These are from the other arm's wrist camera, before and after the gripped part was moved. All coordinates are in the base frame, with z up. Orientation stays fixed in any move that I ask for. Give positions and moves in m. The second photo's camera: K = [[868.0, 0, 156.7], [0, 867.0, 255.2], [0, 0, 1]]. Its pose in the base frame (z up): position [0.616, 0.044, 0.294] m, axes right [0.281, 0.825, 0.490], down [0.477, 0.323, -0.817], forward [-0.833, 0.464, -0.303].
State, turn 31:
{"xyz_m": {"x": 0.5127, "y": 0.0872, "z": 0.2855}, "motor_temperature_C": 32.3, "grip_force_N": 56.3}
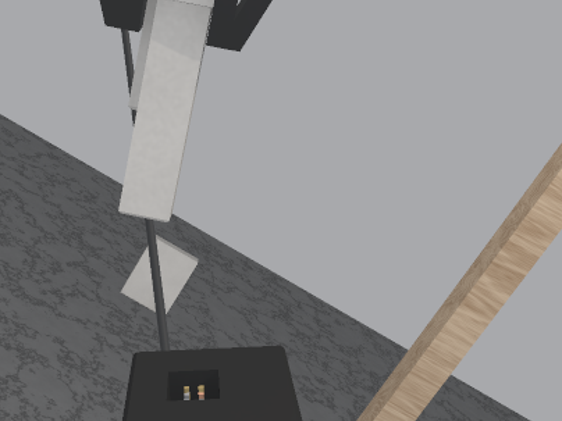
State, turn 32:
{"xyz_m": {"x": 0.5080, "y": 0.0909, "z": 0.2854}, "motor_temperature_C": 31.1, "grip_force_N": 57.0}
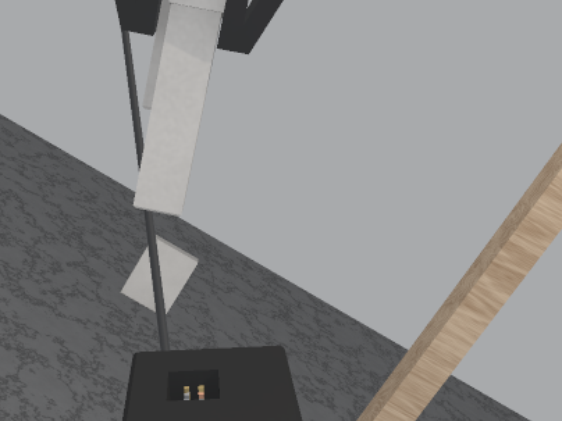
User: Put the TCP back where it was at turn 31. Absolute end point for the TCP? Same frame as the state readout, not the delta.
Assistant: {"x": 0.5127, "y": 0.0872, "z": 0.2855}
